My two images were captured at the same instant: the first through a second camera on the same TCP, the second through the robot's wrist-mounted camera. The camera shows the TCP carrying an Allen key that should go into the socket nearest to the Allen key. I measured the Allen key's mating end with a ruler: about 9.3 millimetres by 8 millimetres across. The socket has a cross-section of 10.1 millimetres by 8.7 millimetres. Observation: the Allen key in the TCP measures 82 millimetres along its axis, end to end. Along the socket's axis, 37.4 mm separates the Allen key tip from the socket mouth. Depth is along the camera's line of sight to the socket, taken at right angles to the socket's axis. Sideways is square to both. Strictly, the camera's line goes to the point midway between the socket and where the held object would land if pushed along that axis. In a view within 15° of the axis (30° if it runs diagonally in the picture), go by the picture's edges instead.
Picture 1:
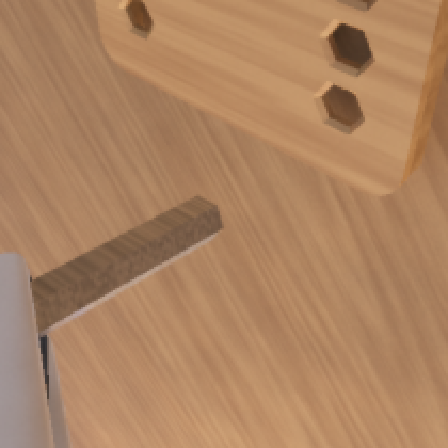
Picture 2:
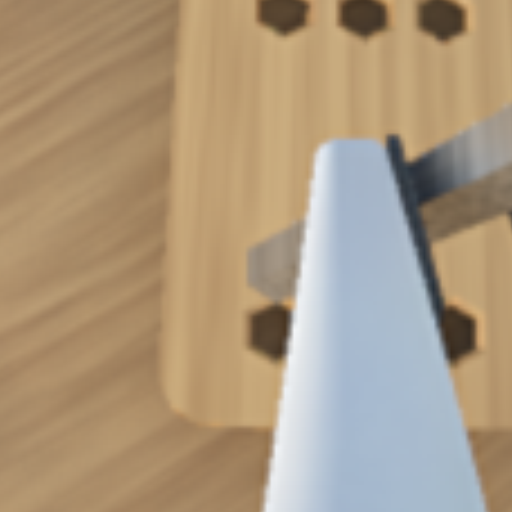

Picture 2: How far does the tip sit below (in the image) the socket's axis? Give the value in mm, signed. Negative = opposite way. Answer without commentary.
-2.2

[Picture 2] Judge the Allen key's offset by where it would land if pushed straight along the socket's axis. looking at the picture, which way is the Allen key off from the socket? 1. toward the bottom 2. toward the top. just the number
2

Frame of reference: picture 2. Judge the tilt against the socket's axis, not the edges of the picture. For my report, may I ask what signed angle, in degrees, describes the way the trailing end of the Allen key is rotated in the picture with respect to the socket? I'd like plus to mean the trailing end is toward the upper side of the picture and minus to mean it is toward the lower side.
-2°

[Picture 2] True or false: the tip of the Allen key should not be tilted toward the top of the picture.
True

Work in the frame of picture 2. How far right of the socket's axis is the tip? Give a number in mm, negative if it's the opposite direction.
-2.7

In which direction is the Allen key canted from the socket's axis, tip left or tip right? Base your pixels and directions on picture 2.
Left

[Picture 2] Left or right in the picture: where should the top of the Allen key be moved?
Left
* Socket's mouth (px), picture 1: (338, 108)
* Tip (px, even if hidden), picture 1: (206, 217)
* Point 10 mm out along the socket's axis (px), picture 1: (307, 134)
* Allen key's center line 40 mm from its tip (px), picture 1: (52, 300)
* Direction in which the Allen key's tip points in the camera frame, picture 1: [0.74, -0.37, 0.56]
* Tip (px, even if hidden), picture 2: (274, 269)
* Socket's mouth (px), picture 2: (278, 329)
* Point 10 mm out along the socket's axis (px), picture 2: (282, 319)
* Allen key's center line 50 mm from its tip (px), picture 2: (468, 178)
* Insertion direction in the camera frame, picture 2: [0.00, 0.43, 0.90]
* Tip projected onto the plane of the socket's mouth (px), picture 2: (261, 316)
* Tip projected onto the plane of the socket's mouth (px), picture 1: (328, 115)
